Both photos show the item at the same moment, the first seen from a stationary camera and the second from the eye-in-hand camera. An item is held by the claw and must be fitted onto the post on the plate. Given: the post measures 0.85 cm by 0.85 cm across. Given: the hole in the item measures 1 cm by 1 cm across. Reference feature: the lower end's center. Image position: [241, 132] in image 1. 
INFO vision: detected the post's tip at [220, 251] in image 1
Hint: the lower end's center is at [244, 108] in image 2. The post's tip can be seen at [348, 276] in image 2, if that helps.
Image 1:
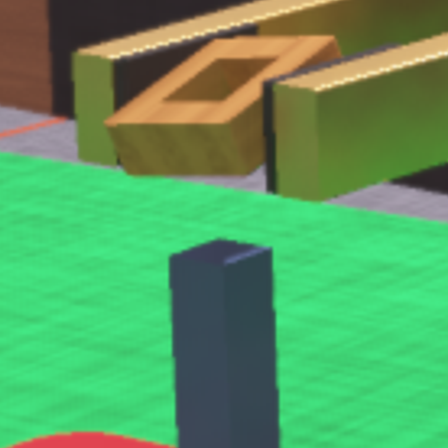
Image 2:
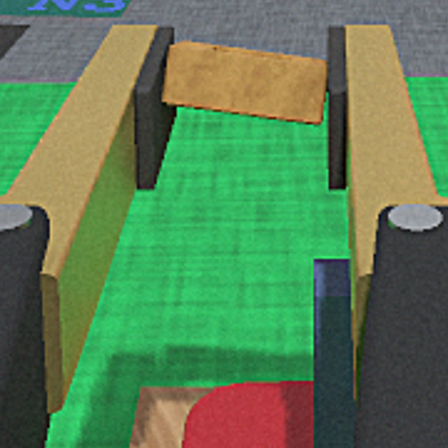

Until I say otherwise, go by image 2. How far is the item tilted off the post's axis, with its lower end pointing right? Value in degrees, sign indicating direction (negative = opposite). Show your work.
Lower end at [244, 108]
10 mm back along its center line: [255, 28]
If it were straight, that would be at [243, 32]
The difference has a component of 11.2 px right
At about 7.92 px/mm, that's 11.2 / 7.92 = 1.4 mm
Its upper end leans asin(1.4 / 10) = 8° that way, so its lower end points left
Final answer: -8

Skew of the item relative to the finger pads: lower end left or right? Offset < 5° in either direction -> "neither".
left

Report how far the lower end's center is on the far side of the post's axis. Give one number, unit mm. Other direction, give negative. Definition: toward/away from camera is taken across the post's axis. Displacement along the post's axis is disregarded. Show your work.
Image 2: lower end at [244, 108], post at [348, 276]
Image 1: lower end at [241, 132], post at [220, 251]
Let g be the gap along the axis, d the offset away from image 2's camera, and s the offset to the right in image 2
s ≈ -12.8 mm
In image 2 it looks 20.0 mm out along the axis: 0.86 g + 0.51 d + 0.02 s = 20.0
In image 1 it looks 13.1 mm out along the axis: 0.96 g - 0.2 d + 0.19 s = 13.1
Solving: g = 18.1 mm, d = 9.2 mm
Final answer: +9.2

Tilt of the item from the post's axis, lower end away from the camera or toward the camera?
toward
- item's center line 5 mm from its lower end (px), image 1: [225, 94]
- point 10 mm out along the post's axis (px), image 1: [216, 168]
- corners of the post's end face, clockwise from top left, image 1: [168, 255], [218, 237], [272, 247], [222, 265]
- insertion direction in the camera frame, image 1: [0.00, 0.99, 0.16]
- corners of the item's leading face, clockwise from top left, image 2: [159, 104], [176, 91], [319, 111], [322, 126]
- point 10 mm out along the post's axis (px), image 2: [349, 200]
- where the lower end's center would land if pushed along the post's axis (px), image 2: [246, 238]
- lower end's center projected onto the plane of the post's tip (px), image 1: [248, 287]

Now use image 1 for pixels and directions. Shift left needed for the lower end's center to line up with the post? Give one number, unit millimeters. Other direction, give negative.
+3.0

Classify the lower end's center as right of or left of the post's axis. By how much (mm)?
right, 3.0 mm
